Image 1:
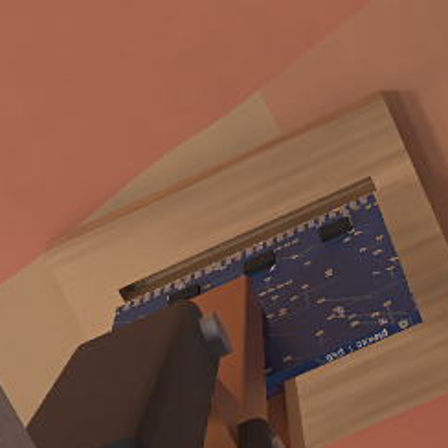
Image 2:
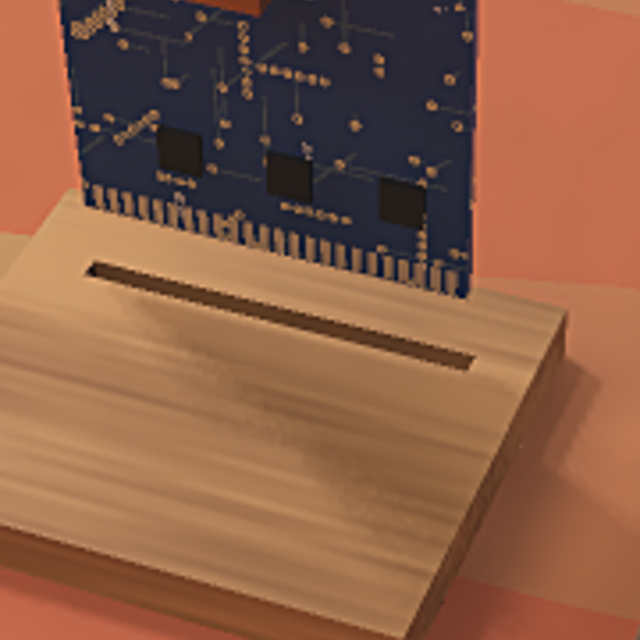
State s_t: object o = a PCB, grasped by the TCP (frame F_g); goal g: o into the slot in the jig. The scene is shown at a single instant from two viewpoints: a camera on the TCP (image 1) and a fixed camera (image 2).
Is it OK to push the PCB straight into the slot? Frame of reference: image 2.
Yes. It's lined up and straight, so slide it straight in.
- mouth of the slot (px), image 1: (246, 240)
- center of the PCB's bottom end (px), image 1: (245, 254)
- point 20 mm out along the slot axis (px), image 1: (246, 273)
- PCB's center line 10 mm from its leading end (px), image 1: (245, 272)
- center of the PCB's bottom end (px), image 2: (274, 249)
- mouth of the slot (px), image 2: (276, 314)
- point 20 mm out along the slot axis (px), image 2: (269, 187)
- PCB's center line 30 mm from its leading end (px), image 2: (262, 43)
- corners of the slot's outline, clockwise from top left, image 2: (94, 260), (475, 356), (467, 371), (84, 274)
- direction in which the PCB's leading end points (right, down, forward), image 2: [0.02, 0.67, 0.74]
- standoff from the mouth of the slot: 10 mm
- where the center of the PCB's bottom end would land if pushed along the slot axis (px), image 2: (277, 312)
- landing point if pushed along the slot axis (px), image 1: (245, 238)
